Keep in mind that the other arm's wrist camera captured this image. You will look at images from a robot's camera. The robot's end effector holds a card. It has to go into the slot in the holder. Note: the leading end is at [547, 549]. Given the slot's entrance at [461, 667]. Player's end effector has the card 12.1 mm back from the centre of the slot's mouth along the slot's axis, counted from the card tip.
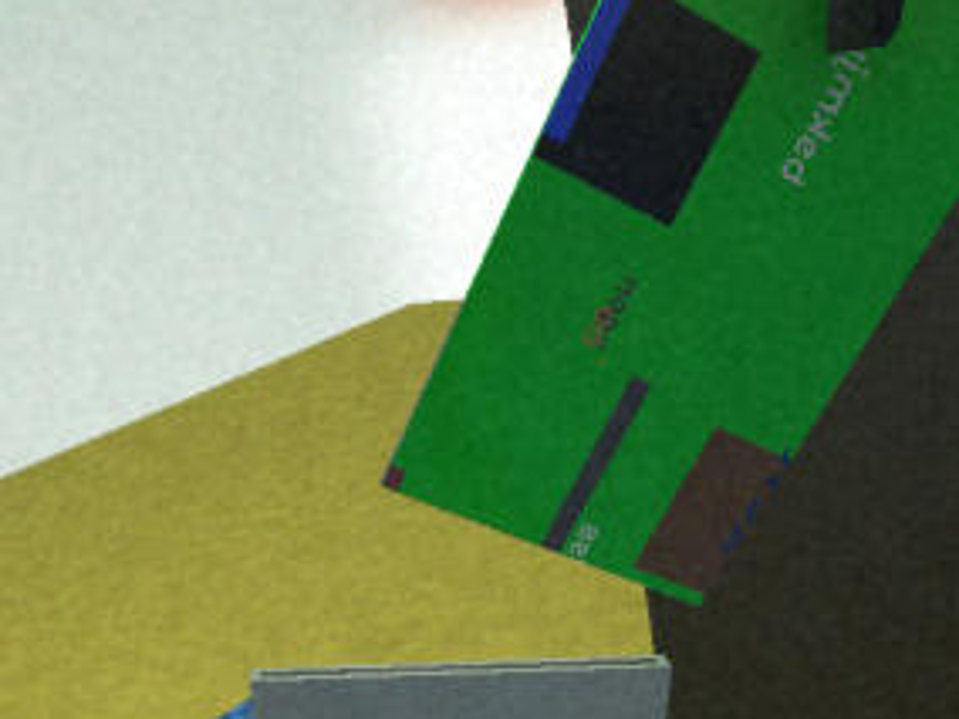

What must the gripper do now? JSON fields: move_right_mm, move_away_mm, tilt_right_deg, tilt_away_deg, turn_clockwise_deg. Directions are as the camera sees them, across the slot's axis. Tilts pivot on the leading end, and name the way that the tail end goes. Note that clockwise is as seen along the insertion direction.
{"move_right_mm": -11.4, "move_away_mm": -16.6, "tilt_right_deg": -25, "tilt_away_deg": 1, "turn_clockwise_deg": 7}
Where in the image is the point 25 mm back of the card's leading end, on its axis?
[635, 387]
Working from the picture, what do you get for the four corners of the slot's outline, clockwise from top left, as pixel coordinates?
[264, 671], [652, 658], [656, 663], [263, 677]
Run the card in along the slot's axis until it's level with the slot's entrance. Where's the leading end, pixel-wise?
[543, 627]
